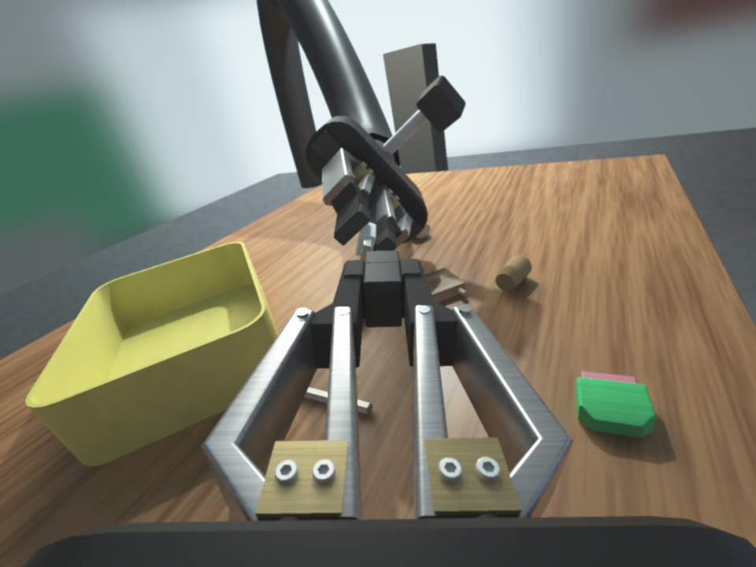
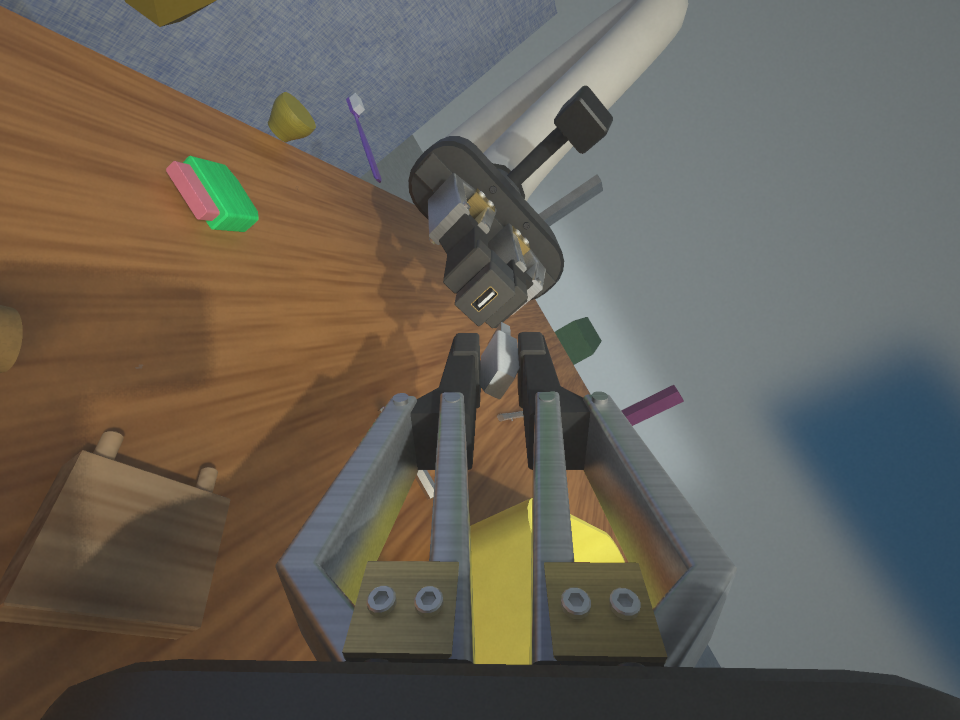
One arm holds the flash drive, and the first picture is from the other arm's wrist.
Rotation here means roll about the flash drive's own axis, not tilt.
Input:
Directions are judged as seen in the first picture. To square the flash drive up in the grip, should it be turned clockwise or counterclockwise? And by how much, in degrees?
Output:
30° clockwise

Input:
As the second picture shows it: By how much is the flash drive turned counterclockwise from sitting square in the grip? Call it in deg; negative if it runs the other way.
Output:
-30

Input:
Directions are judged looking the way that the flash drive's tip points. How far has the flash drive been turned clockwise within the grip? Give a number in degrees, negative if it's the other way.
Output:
30

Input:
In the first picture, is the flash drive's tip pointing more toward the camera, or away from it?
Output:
Toward
